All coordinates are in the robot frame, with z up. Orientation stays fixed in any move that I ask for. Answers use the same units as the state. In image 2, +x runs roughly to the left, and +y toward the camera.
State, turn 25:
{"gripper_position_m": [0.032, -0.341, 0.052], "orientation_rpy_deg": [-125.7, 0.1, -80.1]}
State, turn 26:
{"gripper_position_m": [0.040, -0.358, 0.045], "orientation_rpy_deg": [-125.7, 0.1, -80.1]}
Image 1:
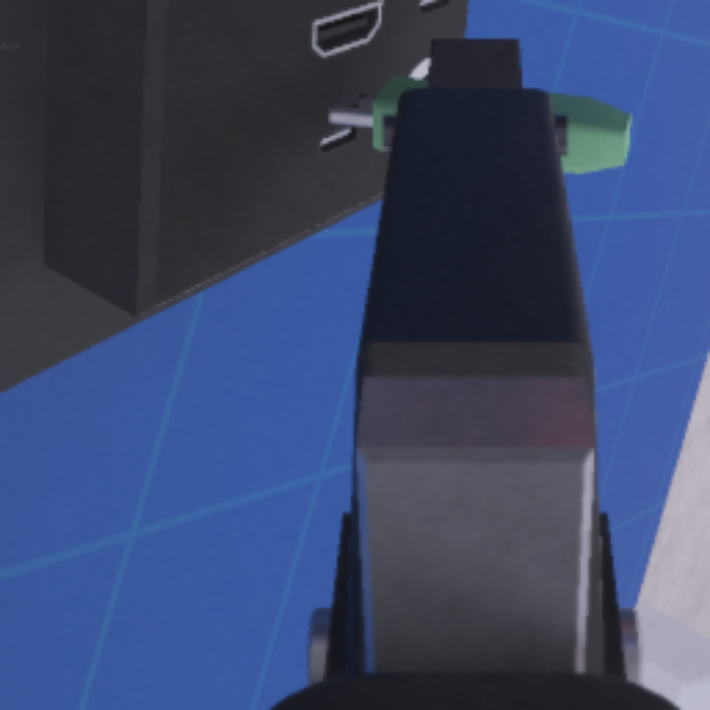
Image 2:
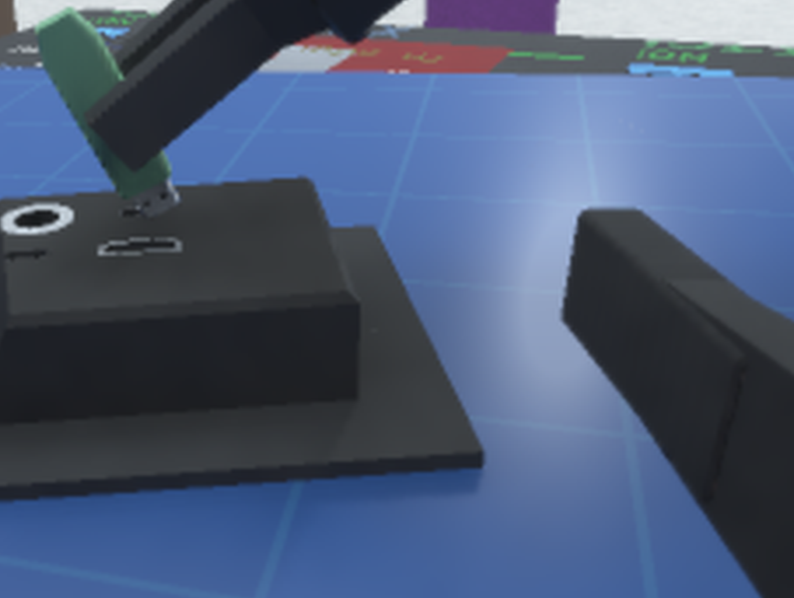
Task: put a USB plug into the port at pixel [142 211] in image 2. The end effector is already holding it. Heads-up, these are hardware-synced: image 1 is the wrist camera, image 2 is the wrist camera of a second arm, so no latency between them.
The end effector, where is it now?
[0.040, -0.358, 0.045]

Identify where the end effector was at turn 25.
[0.032, -0.341, 0.052]

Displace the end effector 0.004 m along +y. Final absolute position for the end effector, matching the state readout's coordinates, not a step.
[0.040, -0.354, 0.045]
